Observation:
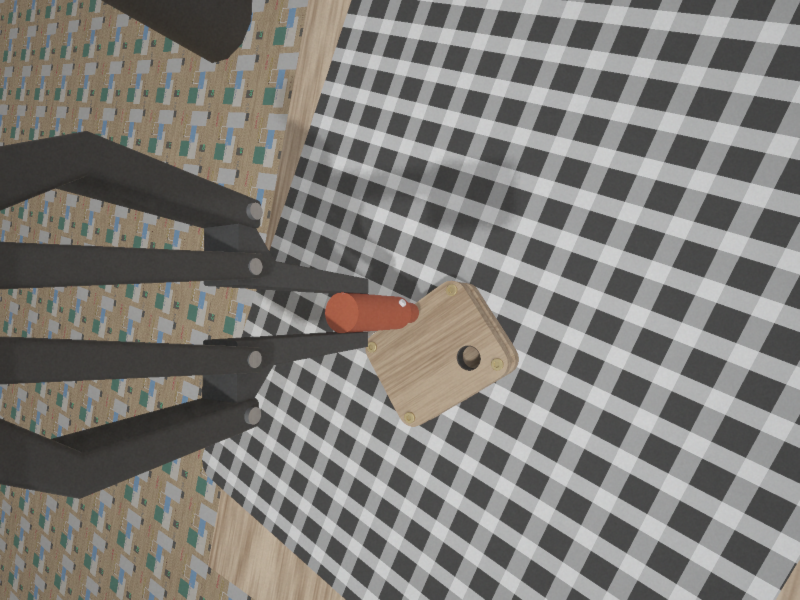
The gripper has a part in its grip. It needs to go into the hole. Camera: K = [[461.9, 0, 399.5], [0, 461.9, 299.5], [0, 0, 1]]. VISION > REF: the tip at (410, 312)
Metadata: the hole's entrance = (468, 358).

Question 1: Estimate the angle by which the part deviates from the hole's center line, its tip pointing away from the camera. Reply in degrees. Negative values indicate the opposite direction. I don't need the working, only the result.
0
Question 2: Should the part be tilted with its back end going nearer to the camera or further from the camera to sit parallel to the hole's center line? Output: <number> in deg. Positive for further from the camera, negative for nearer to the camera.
0
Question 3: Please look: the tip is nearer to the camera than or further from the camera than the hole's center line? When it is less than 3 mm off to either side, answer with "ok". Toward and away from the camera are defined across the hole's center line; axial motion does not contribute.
Further
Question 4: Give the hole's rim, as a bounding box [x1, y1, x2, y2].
[457, 346, 479, 369]
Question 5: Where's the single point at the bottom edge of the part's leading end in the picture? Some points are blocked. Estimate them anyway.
(411, 322)
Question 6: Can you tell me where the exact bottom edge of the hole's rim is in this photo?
(469, 369)
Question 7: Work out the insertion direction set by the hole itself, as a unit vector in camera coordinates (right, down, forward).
[0.47, 0.02, 0.88]
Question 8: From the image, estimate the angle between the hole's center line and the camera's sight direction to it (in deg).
20°
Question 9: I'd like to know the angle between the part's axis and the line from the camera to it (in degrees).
27°
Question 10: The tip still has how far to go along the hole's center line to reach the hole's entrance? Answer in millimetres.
8.7 mm
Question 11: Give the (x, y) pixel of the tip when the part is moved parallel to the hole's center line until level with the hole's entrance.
(418, 312)
